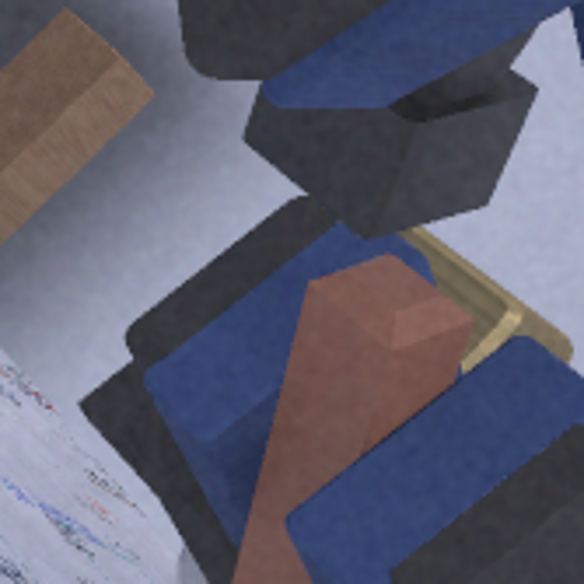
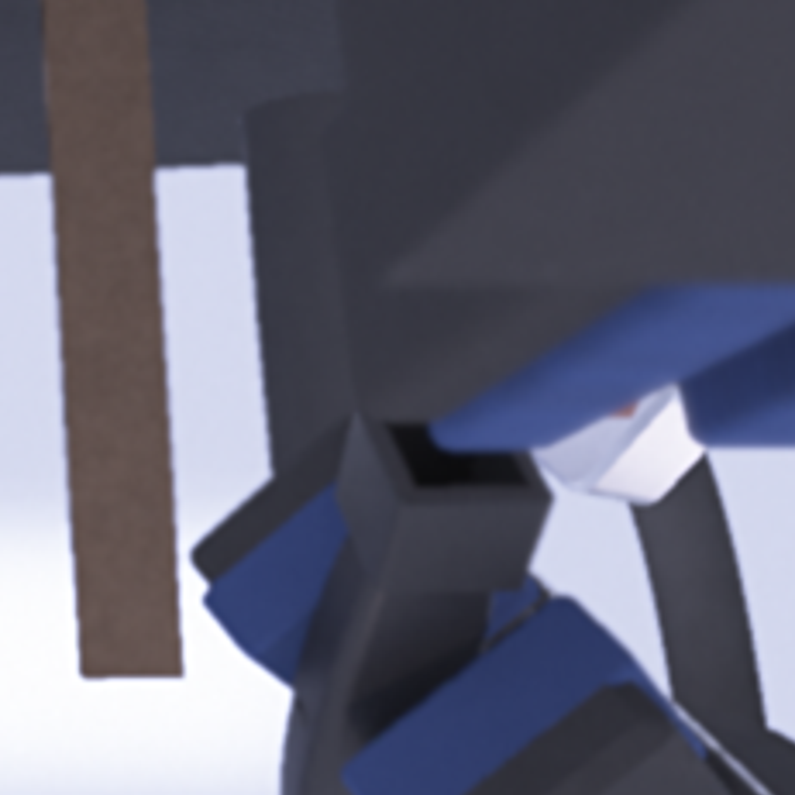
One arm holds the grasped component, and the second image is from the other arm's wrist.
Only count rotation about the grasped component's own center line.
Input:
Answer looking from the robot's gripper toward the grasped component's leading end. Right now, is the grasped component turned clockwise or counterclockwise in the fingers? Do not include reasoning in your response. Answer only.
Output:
counterclockwise

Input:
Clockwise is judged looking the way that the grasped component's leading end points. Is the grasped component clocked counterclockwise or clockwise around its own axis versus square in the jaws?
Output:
counterclockwise
